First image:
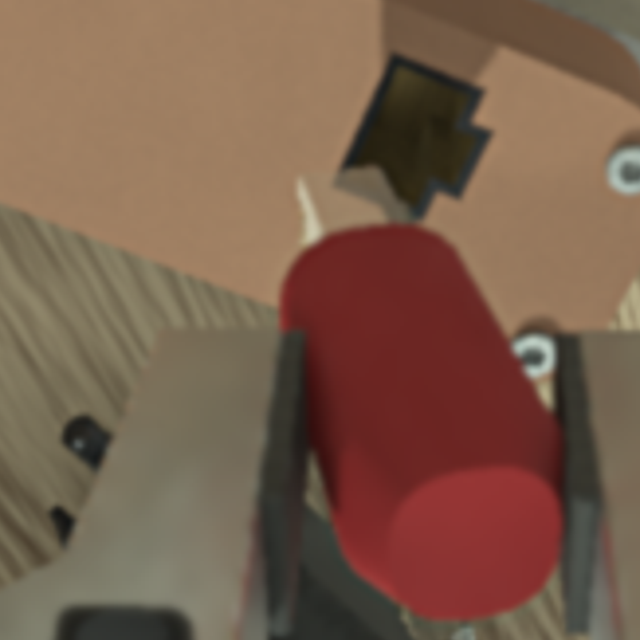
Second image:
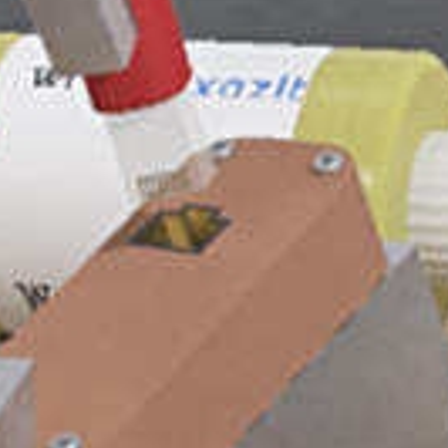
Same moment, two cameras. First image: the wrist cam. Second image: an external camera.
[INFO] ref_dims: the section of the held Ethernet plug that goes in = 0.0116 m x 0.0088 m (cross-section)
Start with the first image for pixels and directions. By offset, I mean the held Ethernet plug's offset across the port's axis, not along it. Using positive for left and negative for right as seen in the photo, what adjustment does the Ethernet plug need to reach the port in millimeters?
-5.2 mm
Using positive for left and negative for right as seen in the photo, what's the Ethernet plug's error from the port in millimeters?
+5.2 mm
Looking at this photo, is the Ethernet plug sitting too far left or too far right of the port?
It's sitting too far left.
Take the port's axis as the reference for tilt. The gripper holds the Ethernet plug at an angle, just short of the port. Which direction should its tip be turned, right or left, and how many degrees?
Right, 12 degrees
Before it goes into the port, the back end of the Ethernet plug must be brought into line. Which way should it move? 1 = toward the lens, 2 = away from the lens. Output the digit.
2
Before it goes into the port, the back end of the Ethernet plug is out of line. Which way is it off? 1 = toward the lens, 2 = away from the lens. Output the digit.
1
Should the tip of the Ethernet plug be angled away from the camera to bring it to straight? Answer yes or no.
no
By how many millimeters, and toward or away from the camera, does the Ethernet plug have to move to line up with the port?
4.3 mm toward the camera.
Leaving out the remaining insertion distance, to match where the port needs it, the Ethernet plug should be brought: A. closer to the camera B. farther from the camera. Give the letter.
A
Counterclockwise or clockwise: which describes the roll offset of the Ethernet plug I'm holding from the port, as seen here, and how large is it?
Counterclockwise, 24°.
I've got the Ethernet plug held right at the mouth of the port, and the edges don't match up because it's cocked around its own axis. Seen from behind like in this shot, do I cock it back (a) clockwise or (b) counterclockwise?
a
